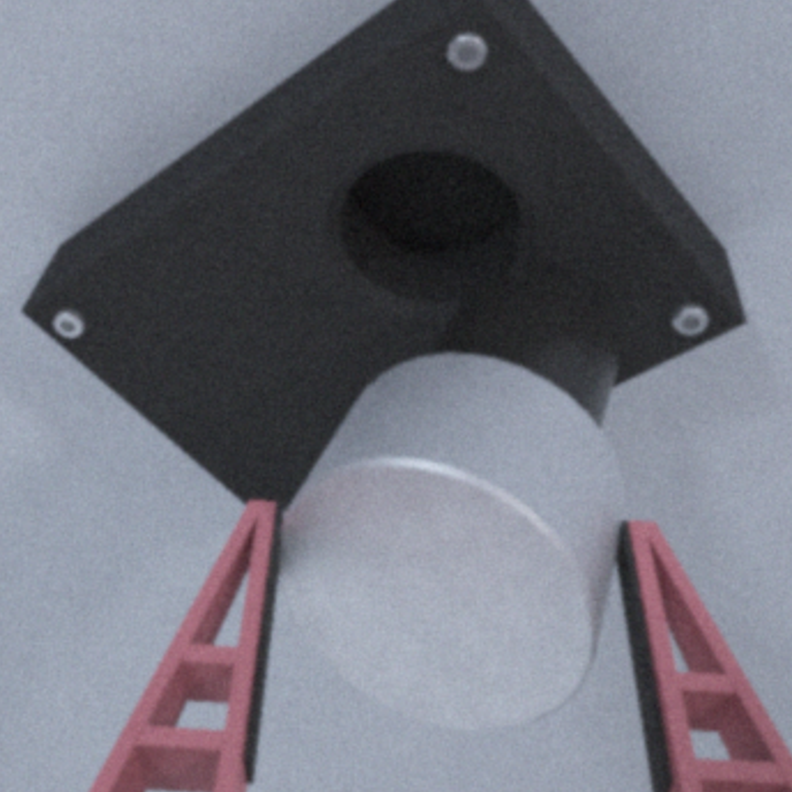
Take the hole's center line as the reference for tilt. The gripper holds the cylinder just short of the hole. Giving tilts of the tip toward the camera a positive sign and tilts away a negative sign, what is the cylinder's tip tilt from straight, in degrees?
-9.7°
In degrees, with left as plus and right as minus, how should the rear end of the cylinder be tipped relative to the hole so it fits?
-13.3°
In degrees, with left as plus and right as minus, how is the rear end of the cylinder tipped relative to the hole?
+13.3°
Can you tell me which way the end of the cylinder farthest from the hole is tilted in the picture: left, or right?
Left
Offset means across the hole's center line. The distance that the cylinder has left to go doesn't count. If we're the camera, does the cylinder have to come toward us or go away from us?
toward us
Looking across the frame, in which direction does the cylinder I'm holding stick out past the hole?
To the right.
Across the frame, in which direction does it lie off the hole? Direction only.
right
